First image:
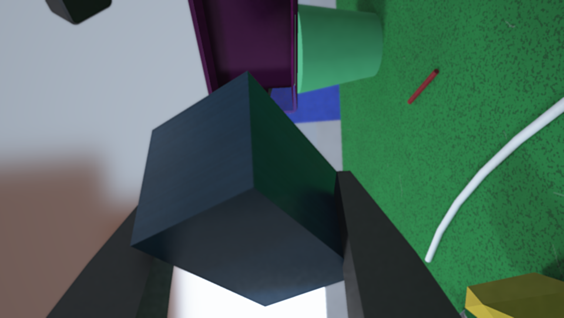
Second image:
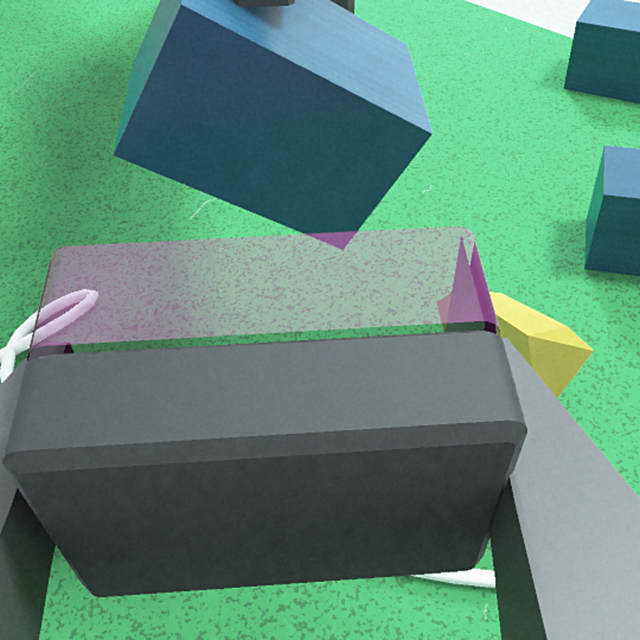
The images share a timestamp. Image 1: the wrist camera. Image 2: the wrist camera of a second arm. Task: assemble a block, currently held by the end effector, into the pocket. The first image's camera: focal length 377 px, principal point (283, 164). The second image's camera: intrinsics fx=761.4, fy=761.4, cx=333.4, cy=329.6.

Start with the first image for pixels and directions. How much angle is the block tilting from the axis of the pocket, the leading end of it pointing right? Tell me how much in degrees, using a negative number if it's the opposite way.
-3
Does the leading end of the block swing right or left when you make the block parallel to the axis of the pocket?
right
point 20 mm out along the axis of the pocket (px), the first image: (248, 90)
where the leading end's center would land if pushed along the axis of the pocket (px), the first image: (255, 63)
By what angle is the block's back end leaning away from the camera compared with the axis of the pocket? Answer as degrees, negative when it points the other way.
0
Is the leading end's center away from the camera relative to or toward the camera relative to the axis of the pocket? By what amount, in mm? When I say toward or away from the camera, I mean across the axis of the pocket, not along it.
away, 1 mm
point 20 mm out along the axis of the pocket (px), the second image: (271, 244)
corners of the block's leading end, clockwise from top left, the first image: (152, 129), (247, 70), (338, 173), (259, 209)
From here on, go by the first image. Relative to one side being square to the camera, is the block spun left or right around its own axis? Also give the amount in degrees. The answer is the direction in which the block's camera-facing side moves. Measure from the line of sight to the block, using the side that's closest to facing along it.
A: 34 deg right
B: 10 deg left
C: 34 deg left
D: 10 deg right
C
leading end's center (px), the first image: (254, 153)
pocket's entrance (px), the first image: (249, 61)
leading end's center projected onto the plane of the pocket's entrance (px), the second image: (280, 336)
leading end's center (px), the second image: (273, 144)
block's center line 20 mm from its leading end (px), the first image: (257, 201)
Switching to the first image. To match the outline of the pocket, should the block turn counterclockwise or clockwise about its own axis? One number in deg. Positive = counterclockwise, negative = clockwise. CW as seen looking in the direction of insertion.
-31
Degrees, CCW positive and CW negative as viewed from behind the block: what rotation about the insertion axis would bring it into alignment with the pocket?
-31°
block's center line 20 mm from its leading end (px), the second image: (272, 95)
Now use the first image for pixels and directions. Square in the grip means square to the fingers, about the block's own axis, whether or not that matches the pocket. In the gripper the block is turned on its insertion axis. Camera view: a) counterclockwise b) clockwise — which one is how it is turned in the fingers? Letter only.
a
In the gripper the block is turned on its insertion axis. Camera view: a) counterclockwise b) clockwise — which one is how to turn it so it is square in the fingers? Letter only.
b
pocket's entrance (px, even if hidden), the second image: (273, 327)
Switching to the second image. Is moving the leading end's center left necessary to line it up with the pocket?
yes
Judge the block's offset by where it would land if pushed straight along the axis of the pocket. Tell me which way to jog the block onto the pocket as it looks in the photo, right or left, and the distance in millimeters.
Left, 1 millimeter
